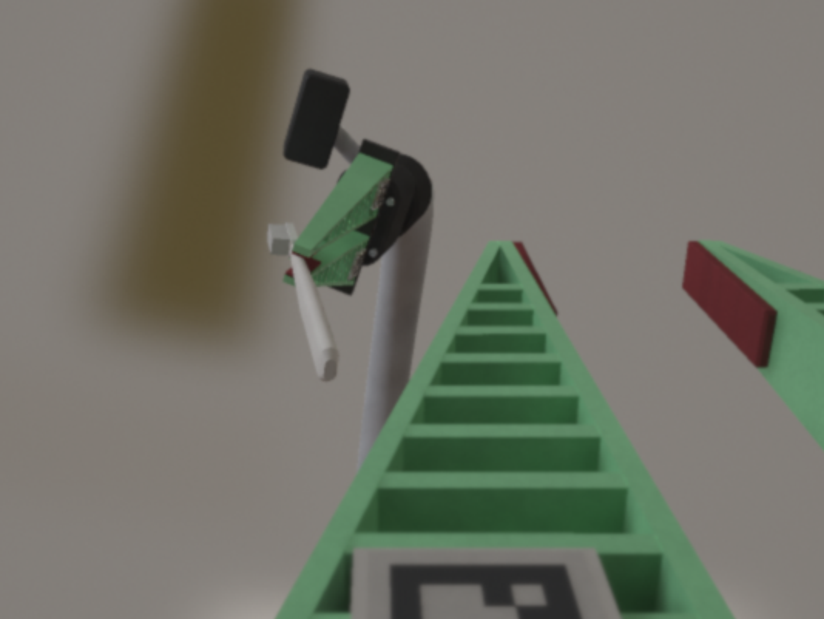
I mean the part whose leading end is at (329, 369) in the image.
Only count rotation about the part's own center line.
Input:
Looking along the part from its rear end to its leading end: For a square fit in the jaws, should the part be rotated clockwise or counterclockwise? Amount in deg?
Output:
counterclockwise, 10°

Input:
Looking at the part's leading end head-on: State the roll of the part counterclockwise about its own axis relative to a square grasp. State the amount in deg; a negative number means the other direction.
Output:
10

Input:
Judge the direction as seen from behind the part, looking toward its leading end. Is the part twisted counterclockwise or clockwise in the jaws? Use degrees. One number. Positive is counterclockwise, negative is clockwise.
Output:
-10

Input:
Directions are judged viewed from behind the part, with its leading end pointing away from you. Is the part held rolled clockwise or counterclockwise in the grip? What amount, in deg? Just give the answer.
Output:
clockwise, 10°
